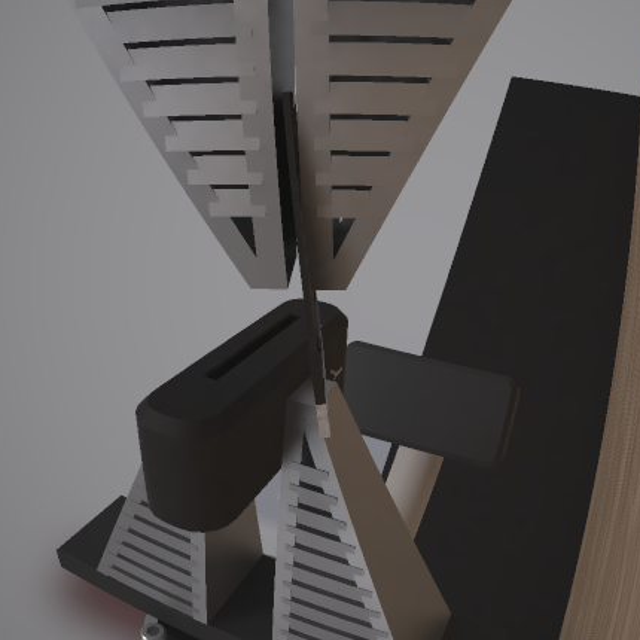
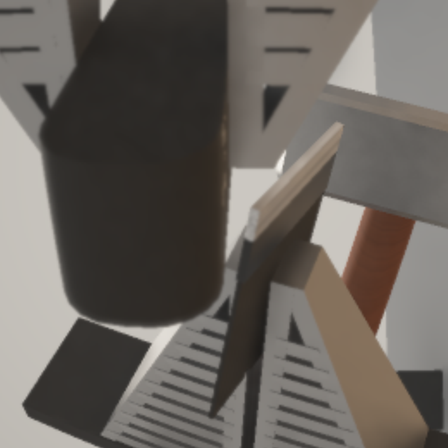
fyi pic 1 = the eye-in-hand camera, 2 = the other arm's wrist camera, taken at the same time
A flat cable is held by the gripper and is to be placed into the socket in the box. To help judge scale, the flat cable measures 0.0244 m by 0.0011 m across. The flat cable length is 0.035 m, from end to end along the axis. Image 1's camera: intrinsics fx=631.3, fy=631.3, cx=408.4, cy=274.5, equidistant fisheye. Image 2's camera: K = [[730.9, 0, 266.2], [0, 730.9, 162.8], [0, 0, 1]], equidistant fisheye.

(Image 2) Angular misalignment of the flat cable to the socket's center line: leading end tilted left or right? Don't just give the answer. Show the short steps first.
Leading end at x=302, y=161
30 mm back along its center line: x=257, y=341
If it were straight, that would be at x=292, y=347
The difference has a component of 34.2 px left
At about 7.17 px/mm, that's 34.2 / 7.17 = 4.8 mm
Its rear end leans asin(4.8 / 30) = 9° that way, so its leading end points right
Answer: right
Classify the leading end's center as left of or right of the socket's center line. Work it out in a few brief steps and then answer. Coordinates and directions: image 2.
Leading end at x=302, y=161, socket at x=157, y=193
Gap along the axis ≈ 2.3 mm
Pushed straight in, it lands at x=303, y=143
Its miss has a component of 146.0 px right
Scale that way ≈ 9.32 px/mm
Offset = 146.0 / 9.32 = 15.7 mm
Answer: right
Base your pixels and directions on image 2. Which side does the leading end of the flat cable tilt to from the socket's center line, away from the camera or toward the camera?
toward
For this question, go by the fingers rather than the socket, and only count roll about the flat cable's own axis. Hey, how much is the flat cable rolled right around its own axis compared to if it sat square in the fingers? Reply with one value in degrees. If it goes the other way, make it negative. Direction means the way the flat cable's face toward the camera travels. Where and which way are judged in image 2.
-7
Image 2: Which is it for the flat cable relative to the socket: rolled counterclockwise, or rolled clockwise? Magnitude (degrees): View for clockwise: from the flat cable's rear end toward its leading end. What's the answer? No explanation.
27 degrees counterclockwise
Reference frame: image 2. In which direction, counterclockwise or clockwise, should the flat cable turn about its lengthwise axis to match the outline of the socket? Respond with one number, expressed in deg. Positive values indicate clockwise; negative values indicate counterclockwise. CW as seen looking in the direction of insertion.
27
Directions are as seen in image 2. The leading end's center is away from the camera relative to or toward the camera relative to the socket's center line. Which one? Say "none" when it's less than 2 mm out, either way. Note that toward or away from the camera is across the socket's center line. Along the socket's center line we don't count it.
away
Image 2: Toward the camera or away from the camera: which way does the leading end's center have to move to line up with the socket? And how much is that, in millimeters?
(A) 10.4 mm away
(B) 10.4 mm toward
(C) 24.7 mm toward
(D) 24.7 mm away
B
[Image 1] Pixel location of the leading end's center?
x=321, y=385
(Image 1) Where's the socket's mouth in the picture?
x=258, y=342
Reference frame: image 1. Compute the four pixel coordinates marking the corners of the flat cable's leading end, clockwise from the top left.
x=315, y=347, x=323, y=346, x=330, y=437, x=320, y=438
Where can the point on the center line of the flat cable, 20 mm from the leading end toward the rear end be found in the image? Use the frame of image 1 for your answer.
x=302, y=225
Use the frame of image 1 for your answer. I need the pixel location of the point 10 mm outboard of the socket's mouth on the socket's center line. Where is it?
x=258, y=277
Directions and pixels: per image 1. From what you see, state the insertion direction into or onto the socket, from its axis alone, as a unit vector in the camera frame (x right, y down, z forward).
[-0.10, 0.94, 0.32]
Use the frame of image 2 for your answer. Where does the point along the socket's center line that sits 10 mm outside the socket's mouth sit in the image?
x=163, y=270
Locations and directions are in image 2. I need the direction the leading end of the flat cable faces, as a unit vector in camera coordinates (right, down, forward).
[0.18, -0.84, -0.52]
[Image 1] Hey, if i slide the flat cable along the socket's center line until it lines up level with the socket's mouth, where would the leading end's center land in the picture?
x=321, y=401
